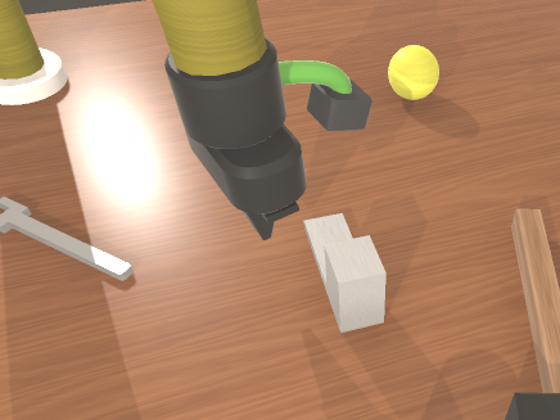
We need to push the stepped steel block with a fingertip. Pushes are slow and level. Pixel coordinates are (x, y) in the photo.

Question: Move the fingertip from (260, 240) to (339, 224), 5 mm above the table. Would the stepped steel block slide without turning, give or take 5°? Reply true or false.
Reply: false

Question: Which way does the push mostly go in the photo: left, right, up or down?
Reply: right
